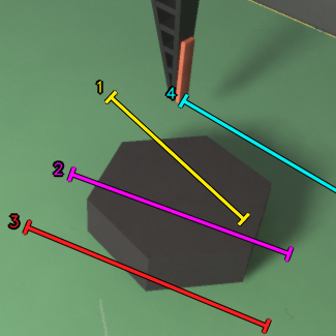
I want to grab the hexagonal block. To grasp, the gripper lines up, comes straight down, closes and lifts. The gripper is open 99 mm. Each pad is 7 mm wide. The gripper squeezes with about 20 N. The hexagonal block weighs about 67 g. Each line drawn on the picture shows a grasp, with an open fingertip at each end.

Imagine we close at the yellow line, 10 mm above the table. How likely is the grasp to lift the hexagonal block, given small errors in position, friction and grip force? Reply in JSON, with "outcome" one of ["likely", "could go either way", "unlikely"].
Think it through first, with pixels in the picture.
Open fingertips: (110, 97) and (243, 219)
Way in: a finger hits the hexagonal block at (253, 201).
Answer: {"outcome": "unlikely"}
